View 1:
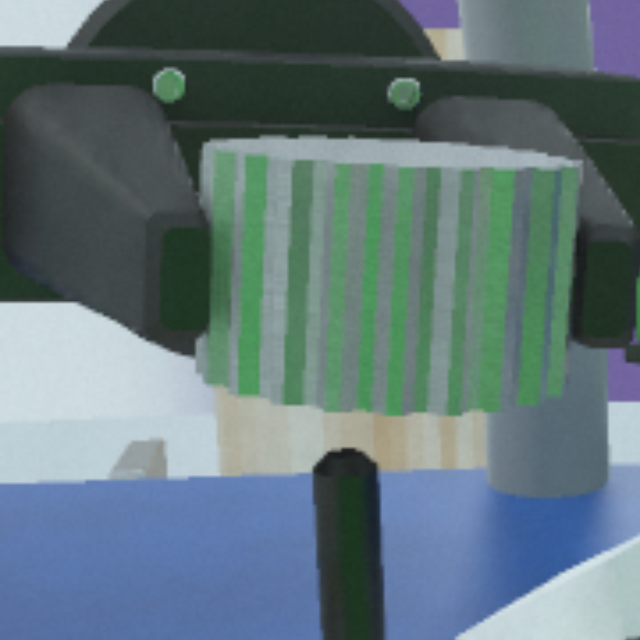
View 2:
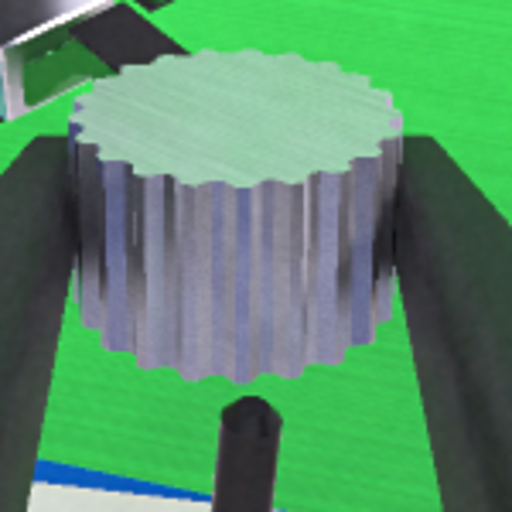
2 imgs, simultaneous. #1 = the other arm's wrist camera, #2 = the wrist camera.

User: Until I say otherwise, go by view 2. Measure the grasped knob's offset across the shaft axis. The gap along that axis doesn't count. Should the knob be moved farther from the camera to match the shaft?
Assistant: No

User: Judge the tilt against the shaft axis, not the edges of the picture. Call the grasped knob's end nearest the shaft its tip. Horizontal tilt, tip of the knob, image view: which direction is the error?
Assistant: Right

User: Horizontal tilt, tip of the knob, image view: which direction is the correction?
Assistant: Left

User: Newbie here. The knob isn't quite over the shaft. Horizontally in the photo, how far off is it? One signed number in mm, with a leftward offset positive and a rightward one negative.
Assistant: +3 mm
